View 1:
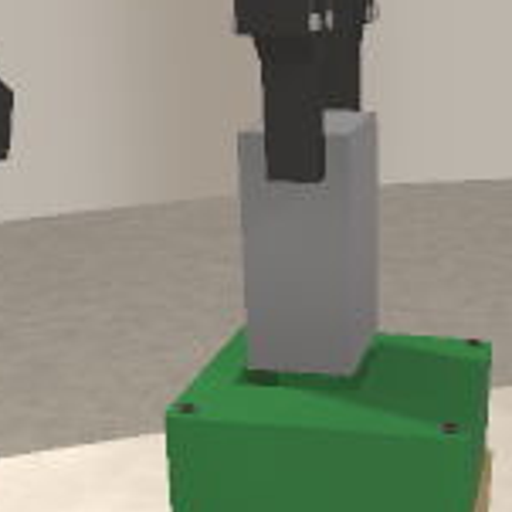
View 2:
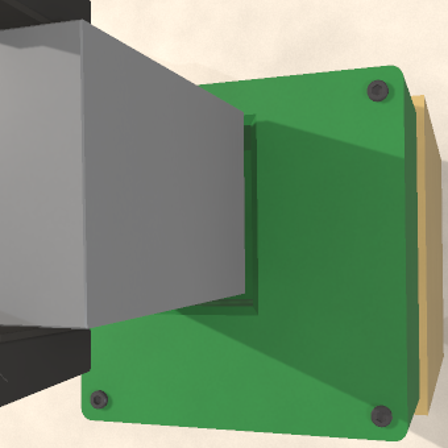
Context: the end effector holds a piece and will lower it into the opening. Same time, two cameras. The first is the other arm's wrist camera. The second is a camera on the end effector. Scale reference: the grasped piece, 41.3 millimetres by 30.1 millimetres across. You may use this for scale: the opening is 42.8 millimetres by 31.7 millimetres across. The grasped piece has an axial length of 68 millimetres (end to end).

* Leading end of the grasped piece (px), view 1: (315, 348)
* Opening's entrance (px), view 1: (311, 361)
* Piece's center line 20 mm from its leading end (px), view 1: (314, 284)
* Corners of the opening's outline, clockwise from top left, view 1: (276, 336), (376, 342), (350, 389), (240, 382)
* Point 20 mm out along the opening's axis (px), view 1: (310, 296)
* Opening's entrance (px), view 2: (186, 217)
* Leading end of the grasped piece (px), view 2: (183, 204)
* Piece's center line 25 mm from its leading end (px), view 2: (134, 198)
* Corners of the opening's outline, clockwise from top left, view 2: (126, 133), (248, 123), (250, 306), (128, 305)
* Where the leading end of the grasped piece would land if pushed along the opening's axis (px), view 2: (189, 206)
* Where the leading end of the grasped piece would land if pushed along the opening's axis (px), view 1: (315, 358)

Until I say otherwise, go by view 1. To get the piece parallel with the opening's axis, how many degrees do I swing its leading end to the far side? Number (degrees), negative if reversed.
-2

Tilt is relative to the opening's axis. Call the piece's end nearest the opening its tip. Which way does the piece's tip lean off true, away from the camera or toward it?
Away

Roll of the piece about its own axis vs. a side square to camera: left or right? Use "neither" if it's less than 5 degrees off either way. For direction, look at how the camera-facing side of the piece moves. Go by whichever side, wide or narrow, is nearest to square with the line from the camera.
Left

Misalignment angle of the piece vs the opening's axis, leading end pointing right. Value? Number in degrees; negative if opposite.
0

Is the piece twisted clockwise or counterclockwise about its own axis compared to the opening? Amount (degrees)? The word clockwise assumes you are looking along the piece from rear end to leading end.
1 degree clockwise

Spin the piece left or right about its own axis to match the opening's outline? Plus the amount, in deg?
1 degree right

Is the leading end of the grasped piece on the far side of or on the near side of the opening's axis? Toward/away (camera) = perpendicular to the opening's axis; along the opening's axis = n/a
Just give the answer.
Far side

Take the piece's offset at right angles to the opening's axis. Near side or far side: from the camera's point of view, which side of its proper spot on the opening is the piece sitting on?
Far side

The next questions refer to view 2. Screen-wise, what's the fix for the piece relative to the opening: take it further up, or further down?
Take it further down on the screen.

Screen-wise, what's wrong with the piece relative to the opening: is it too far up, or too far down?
It's too far up on the screen.
